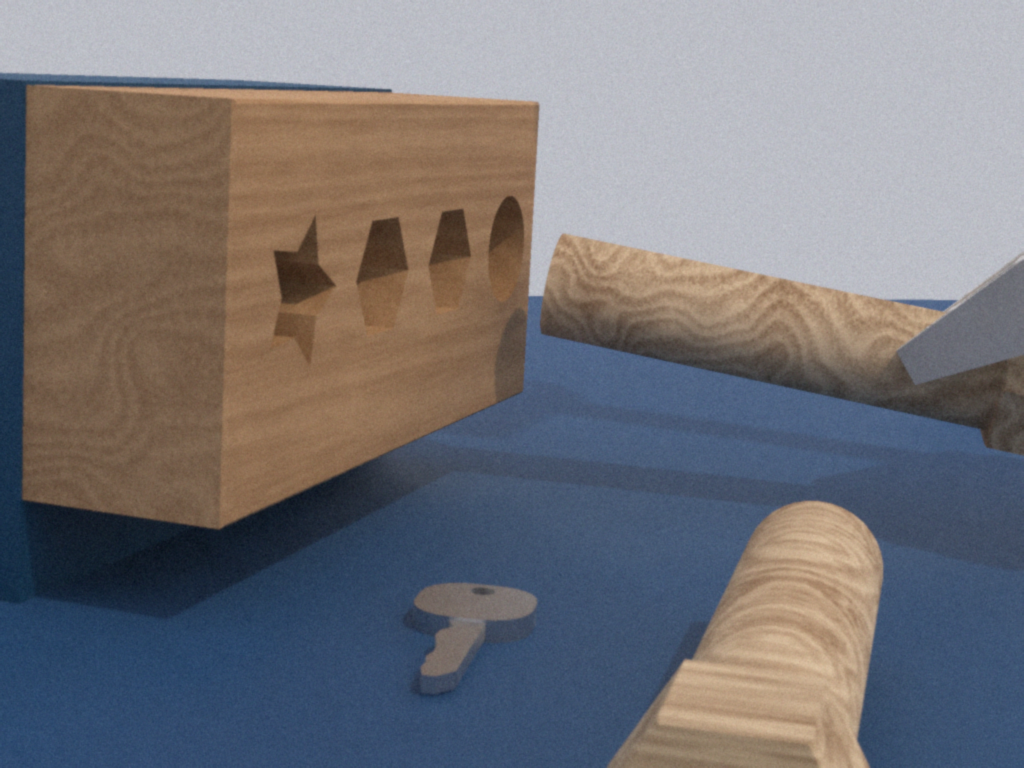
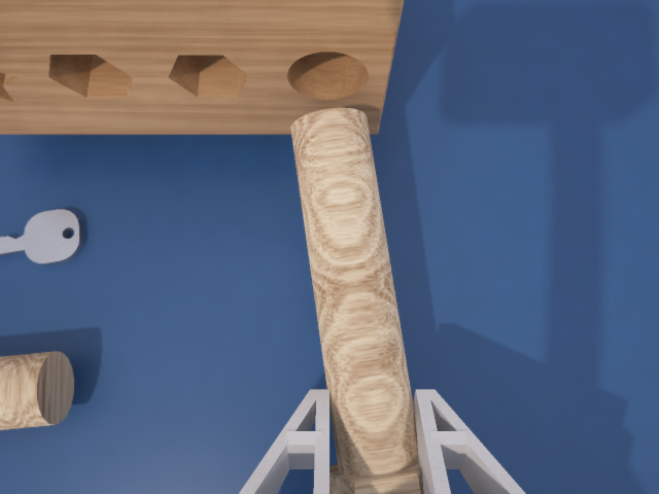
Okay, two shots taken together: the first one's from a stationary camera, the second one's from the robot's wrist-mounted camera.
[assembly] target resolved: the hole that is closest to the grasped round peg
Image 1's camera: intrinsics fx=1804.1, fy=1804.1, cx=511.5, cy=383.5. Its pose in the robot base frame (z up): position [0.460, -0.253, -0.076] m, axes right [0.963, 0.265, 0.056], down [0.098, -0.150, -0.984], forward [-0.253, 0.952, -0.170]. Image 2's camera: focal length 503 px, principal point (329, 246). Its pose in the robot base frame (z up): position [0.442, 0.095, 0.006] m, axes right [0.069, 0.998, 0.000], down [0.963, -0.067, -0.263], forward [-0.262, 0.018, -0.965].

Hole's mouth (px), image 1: (506, 248)
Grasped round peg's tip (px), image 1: (553, 283)
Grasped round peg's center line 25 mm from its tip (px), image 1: (674, 309)
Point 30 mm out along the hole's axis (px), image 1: (649, 261)
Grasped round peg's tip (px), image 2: (328, 124)
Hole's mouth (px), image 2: (327, 77)
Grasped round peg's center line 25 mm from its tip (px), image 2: (342, 213)
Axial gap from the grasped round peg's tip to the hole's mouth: 1.03 cm
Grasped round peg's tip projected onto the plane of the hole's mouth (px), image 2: (328, 90)
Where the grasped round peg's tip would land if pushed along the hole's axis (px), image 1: (505, 279)
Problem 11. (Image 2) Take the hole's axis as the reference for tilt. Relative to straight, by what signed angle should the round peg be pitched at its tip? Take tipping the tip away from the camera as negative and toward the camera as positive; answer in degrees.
-8°
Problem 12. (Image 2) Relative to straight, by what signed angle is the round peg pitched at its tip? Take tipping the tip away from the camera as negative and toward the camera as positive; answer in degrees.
+8°
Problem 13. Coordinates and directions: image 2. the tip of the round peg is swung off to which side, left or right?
left
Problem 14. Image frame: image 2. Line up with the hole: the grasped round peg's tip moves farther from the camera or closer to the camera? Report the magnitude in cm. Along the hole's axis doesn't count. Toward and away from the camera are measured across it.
0.63 cm closer
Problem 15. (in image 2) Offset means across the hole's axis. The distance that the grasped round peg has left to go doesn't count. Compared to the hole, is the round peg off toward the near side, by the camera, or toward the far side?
Toward the far side, 6.3 mm.
